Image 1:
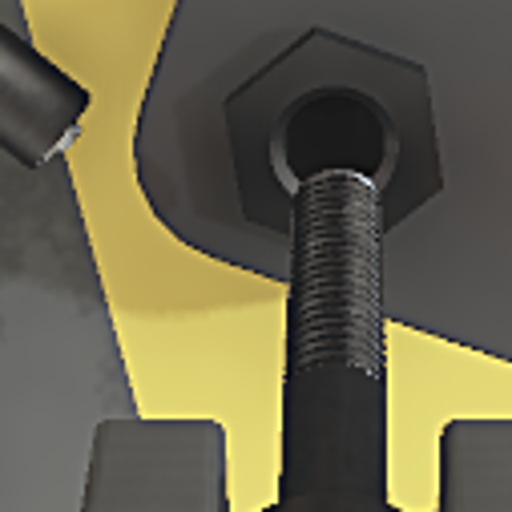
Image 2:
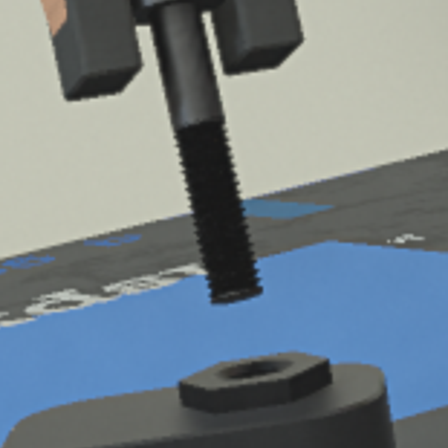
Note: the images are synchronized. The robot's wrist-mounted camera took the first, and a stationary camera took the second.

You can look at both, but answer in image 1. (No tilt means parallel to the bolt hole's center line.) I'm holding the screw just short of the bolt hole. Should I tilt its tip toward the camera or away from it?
Away from the camera.
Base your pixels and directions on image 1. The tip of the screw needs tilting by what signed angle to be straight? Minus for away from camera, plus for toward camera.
-18°
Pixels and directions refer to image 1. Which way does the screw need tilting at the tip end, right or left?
Left
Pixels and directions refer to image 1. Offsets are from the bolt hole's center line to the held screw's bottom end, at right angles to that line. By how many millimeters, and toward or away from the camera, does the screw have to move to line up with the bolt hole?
2.1 mm toward the camera.
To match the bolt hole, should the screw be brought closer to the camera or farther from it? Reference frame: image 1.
Closer
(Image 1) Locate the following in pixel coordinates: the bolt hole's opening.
(334, 148)
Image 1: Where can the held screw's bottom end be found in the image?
(337, 203)
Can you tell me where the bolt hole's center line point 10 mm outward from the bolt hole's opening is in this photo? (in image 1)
(336, 180)
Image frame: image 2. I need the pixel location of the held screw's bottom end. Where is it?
(237, 298)
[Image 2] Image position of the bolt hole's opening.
(253, 369)
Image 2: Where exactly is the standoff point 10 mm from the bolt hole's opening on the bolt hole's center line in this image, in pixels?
(242, 299)
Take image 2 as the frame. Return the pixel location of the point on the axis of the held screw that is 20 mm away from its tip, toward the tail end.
(207, 161)
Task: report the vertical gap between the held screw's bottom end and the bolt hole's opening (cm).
0.99
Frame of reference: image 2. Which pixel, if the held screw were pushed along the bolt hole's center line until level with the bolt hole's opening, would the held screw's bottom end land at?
(248, 367)
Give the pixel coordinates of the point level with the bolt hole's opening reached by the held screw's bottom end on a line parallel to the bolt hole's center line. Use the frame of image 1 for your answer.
(335, 170)
